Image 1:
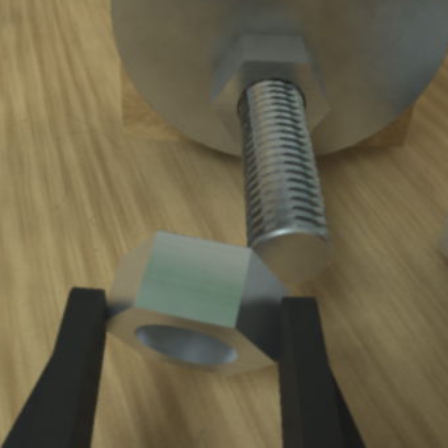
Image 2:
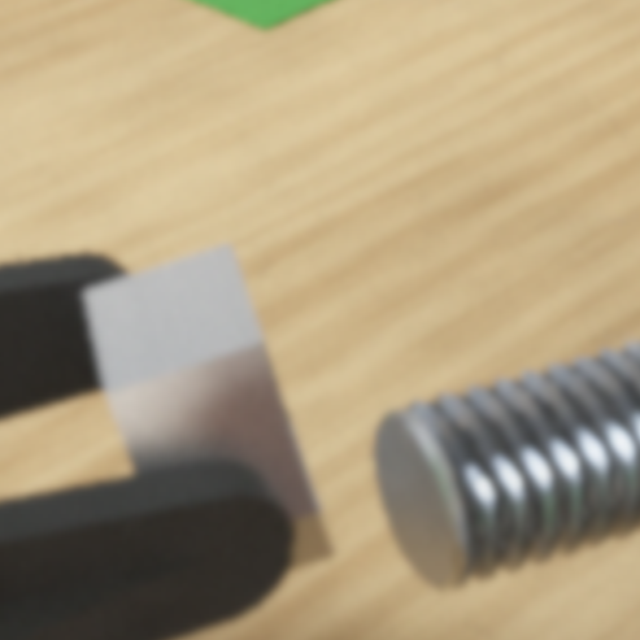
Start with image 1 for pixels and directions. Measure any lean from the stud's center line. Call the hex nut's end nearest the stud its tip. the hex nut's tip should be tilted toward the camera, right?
no
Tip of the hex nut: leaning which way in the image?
Right
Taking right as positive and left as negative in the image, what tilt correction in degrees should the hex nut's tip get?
-12.9°
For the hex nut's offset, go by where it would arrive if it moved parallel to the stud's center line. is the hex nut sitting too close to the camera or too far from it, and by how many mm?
too close to the camera, 2.8 mm
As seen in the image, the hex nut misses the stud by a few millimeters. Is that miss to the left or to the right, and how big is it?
To the left, 15.3 mm
